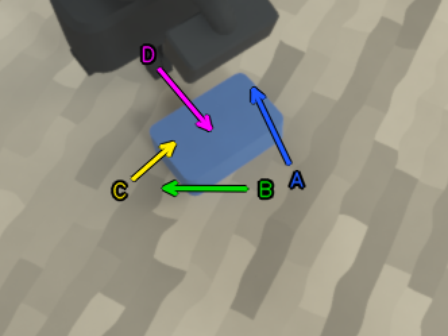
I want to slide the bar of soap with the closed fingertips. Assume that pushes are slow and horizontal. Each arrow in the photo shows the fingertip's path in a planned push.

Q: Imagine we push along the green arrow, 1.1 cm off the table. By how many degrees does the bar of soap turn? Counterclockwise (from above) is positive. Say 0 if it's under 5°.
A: -19
